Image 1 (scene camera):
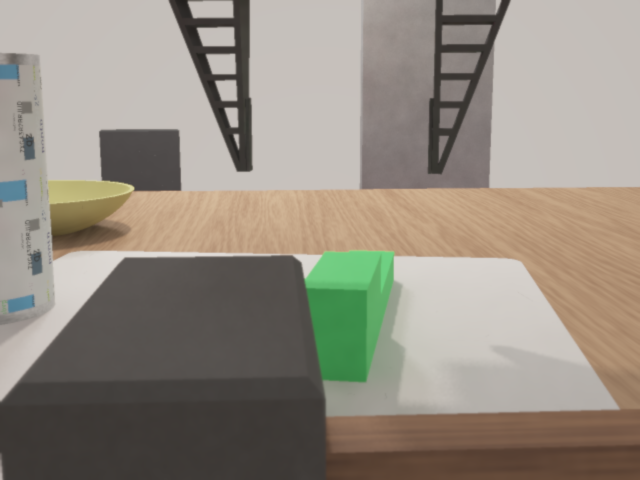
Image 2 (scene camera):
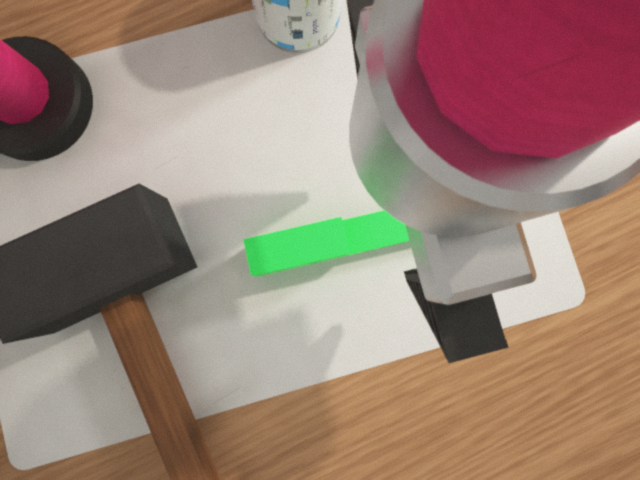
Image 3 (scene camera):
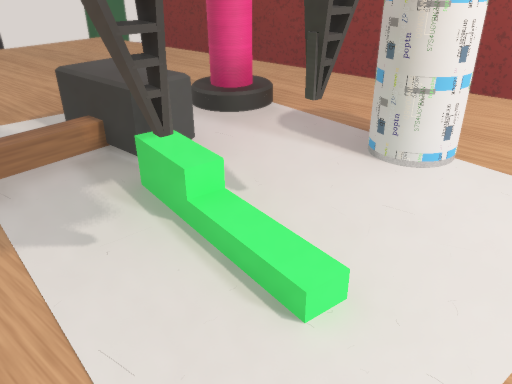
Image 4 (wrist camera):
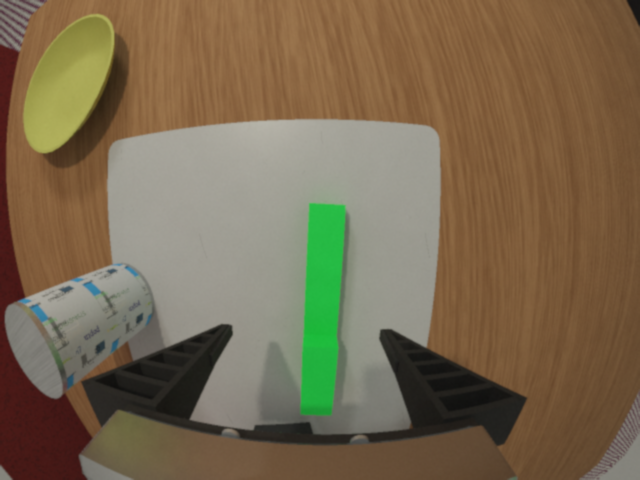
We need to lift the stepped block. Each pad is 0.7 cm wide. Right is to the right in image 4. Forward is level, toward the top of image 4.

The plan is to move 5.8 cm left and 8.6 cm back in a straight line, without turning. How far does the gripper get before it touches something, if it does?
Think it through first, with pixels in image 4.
Path of the gripper's tip: [305, 334] to [228, 430]
Height above the table: 6.8 cm to 6.8 cm
Nothing is in the way.
Answer: All the way
